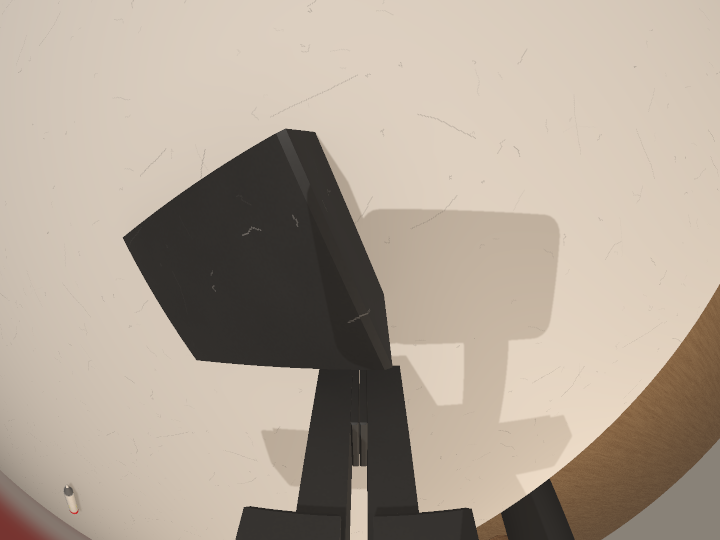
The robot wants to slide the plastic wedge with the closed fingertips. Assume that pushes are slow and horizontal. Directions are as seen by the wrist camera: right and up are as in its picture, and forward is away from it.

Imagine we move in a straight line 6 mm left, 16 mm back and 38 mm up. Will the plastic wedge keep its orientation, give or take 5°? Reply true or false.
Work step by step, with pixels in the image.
The push goes from [360, 386] to [340, 279].
In the image, it goes mostly up.
The center of mass is at [259, 265].
The push's line passes right of the center of mass.
Pushing up, right of the center of mass, turns it counterclockwise.
Answer: false
